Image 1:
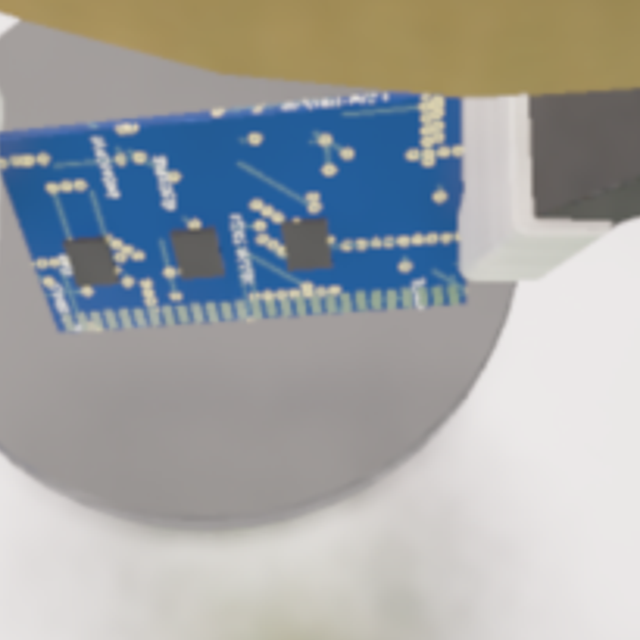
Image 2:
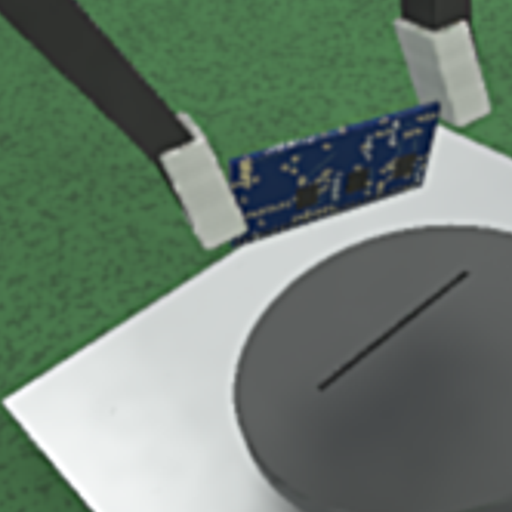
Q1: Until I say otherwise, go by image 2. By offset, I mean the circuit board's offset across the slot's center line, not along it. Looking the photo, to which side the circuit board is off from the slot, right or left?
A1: Left
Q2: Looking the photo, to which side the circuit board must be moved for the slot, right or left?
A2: Right
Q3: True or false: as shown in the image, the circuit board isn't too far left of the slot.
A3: False
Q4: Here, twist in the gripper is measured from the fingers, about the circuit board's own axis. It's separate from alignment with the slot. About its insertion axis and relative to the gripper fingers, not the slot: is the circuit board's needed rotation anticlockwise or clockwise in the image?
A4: anticlockwise
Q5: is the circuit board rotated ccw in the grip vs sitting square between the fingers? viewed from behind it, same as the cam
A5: no
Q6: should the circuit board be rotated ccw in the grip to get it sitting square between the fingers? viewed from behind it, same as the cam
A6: yes
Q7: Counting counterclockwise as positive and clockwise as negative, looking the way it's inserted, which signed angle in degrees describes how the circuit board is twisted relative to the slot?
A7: -16°
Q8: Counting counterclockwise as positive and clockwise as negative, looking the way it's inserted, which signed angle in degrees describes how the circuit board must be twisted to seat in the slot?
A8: 16°
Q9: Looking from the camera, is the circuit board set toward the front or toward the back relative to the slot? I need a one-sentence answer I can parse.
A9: It is set toward the back.
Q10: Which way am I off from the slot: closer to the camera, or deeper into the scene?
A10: Deeper into the scene.
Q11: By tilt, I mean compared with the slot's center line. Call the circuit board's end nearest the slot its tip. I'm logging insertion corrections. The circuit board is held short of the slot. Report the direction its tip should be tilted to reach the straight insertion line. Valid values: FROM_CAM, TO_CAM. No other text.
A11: TO_CAM
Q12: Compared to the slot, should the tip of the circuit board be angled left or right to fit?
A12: Right.
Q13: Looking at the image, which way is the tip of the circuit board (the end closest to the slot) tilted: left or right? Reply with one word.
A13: left
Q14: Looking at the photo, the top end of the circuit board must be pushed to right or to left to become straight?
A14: left
